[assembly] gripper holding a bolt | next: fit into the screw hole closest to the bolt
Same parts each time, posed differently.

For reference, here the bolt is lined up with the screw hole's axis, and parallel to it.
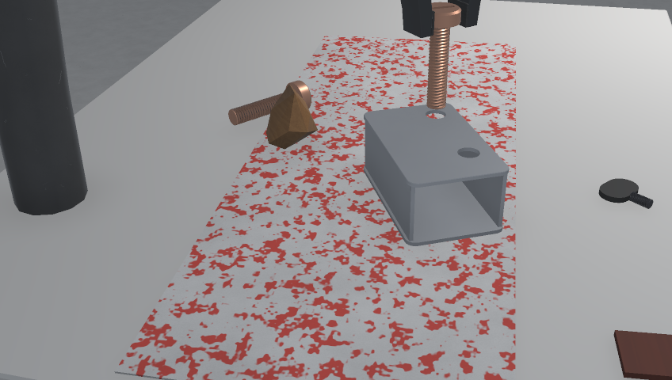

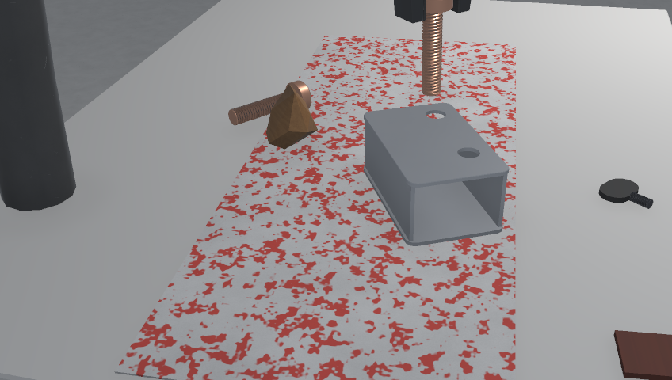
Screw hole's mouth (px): (435, 114)
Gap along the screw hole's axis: 20.4 mm

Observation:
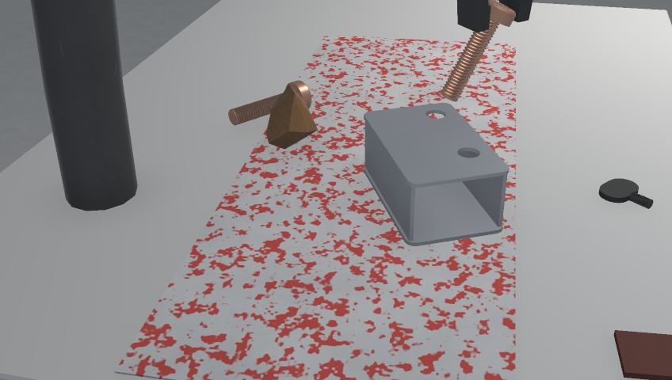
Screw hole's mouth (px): (435, 114)
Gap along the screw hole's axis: 16.7 mm

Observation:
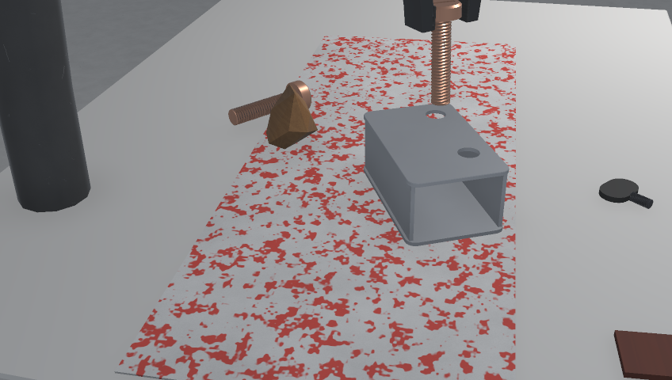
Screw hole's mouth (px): (435, 114)
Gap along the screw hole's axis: 10.1 mm

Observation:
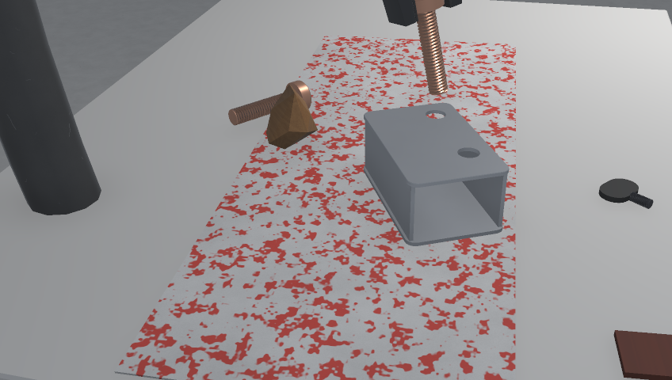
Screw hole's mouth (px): (435, 114)
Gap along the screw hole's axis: 19.8 mm

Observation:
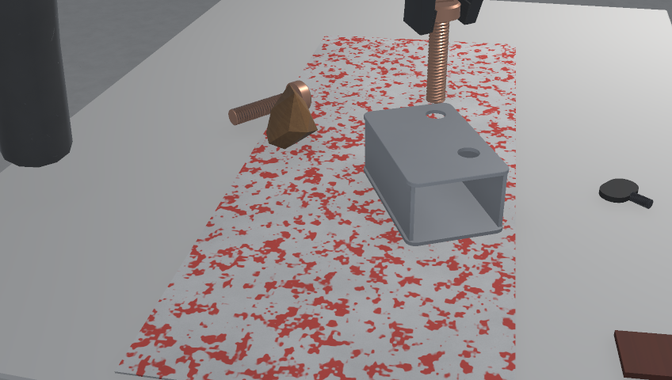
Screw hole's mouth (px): (435, 114)
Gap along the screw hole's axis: 10.7 mm

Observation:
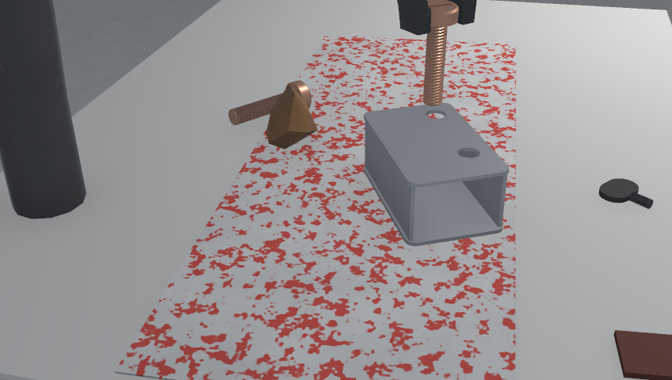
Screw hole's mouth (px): (435, 114)
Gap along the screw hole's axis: 9.6 mm

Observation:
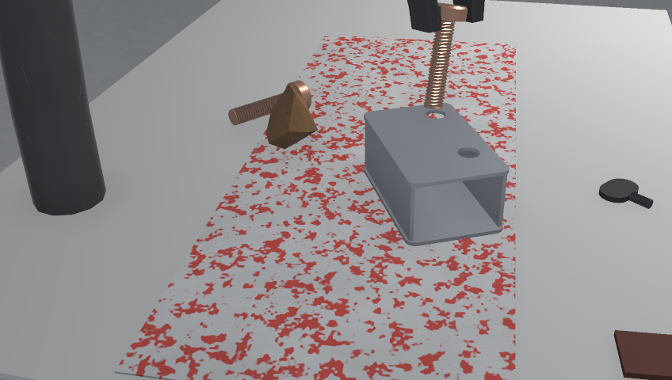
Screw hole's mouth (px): (435, 114)
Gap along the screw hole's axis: 7.8 mm
